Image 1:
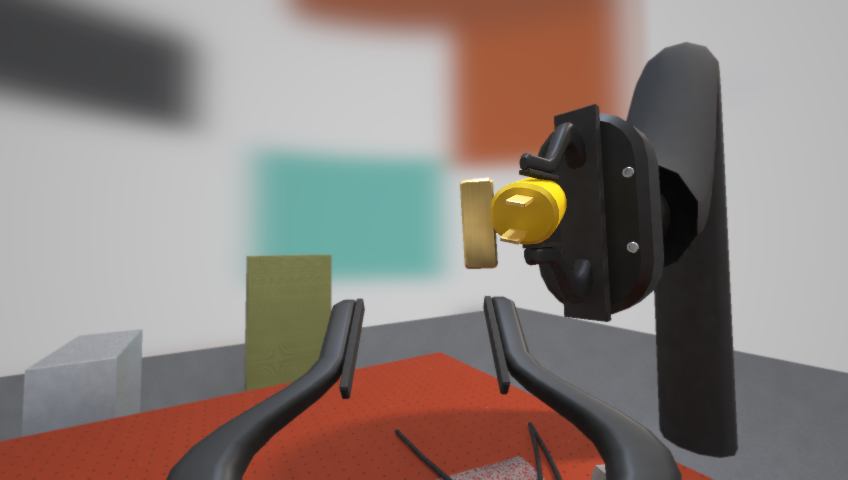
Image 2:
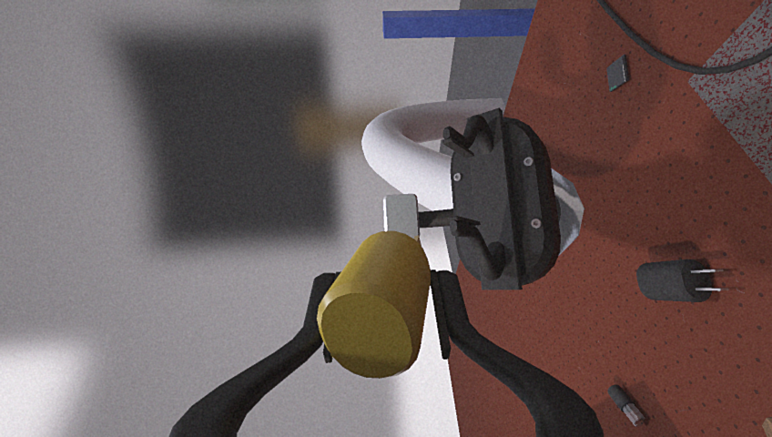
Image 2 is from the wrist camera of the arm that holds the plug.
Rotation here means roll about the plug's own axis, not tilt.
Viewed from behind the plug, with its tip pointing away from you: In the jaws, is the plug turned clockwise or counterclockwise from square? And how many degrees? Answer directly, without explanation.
counterclockwise, 15 deg
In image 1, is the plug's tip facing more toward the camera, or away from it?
toward
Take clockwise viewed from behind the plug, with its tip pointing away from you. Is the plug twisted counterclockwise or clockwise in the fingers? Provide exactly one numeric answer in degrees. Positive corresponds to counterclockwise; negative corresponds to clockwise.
15
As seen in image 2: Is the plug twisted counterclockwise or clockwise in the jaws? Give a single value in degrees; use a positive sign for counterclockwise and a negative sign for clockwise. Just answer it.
15
